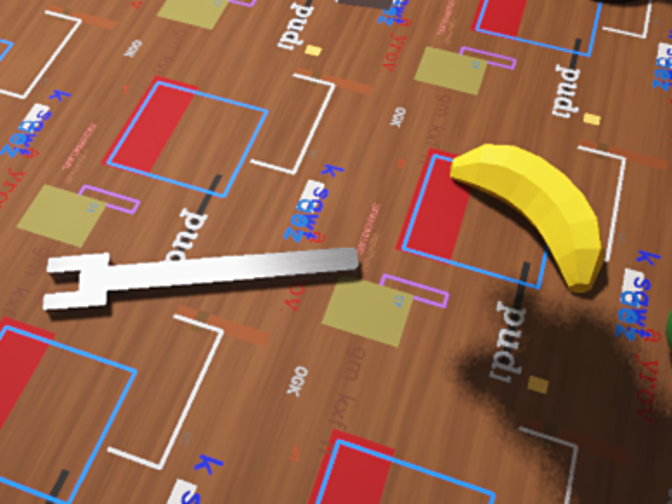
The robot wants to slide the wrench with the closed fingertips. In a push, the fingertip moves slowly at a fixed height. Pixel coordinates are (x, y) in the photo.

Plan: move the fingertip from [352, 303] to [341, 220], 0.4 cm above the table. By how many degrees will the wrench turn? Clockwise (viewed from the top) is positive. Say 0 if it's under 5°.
-20
